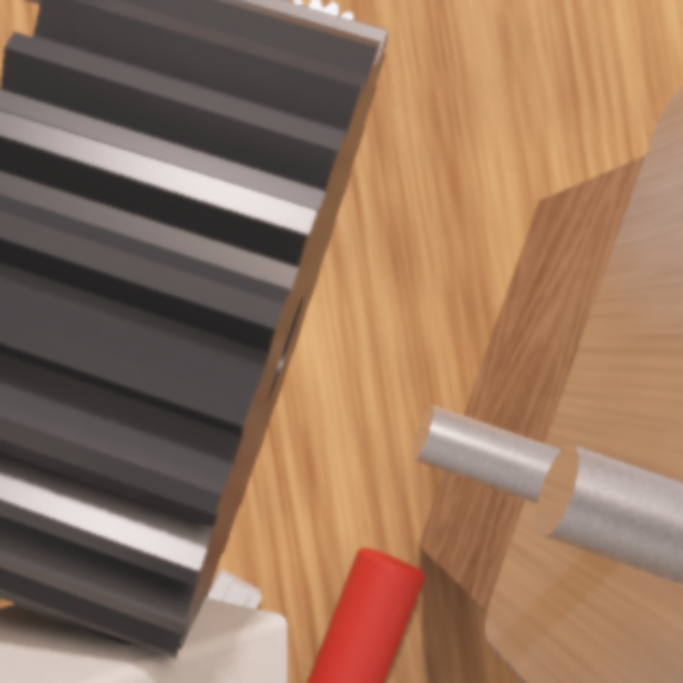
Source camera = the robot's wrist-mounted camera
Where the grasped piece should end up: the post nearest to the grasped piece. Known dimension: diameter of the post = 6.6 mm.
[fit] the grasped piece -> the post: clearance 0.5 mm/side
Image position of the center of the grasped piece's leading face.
(285, 348)
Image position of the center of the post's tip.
(556, 490)
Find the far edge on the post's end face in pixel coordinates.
(542, 484)
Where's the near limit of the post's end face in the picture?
(572, 496)
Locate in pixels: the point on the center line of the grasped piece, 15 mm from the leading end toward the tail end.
(74, 278)
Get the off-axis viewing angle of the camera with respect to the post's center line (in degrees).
72 degrees
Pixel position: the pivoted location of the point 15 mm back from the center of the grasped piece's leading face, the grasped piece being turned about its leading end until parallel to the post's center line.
(72, 273)
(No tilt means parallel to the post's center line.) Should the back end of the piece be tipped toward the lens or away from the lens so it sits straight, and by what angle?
Toward the lens, 6°
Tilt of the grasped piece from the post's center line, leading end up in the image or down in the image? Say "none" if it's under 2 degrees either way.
none
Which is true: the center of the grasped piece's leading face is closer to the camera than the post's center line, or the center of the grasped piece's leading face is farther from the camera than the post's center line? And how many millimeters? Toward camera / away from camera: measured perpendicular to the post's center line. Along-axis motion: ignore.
Closer, 4 mm
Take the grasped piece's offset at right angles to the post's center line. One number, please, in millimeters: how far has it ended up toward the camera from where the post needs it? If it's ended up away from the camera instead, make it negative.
+4 mm
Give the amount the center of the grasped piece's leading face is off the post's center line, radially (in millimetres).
5 mm
